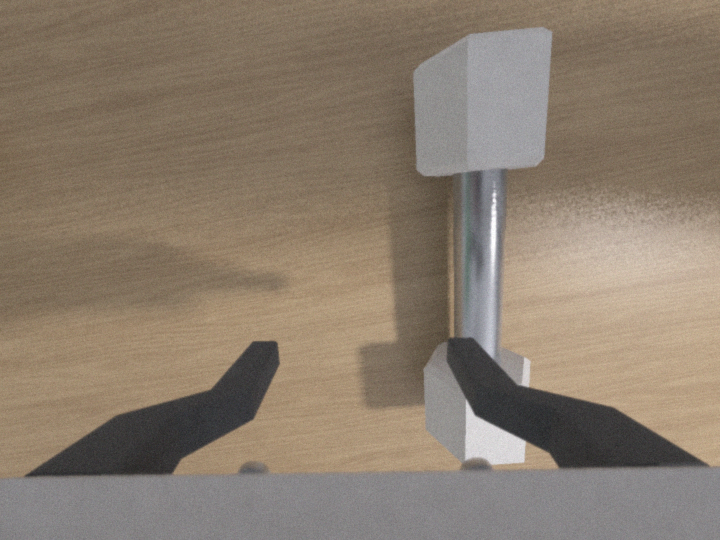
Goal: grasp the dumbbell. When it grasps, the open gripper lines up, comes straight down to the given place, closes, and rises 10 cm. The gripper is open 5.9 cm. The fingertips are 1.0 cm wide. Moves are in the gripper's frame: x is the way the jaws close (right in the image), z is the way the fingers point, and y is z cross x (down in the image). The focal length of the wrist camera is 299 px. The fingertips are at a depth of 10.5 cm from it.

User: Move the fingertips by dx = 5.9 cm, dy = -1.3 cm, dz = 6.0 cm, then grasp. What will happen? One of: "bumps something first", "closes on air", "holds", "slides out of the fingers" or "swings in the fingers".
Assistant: holds

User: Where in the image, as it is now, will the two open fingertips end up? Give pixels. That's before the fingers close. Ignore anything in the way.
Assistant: (417, 272) and (527, 270)

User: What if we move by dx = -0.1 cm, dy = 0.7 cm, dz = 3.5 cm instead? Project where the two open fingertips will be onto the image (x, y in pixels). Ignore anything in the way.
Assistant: (296, 328) and (422, 326)

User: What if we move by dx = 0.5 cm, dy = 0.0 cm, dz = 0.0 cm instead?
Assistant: (292, 353) and (460, 350)

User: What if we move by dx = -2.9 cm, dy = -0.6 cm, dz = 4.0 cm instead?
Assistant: (238, 300) and (362, 298)

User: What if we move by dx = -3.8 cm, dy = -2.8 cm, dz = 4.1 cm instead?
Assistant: (214, 254) and (342, 251)

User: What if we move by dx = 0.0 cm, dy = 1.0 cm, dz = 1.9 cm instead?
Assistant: (292, 351) and (432, 348)

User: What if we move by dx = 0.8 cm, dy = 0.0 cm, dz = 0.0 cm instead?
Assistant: (301, 353) and (469, 350)

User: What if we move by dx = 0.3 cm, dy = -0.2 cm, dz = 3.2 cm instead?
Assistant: (304, 312) and (434, 310)
